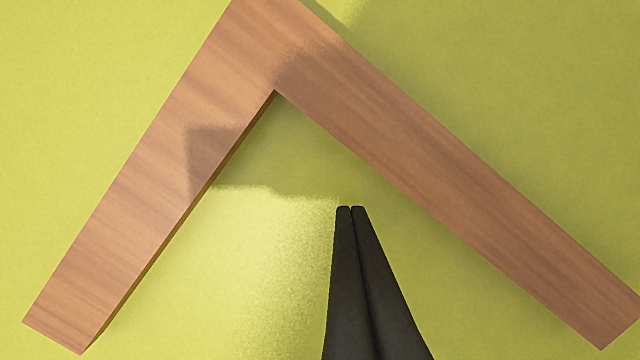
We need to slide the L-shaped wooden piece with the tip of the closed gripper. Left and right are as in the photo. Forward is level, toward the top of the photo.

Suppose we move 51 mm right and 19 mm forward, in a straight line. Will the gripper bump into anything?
Yes.

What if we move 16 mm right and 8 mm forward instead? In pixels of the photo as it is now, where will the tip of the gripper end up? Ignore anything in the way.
[399, 189]

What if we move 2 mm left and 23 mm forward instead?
[344, 141]
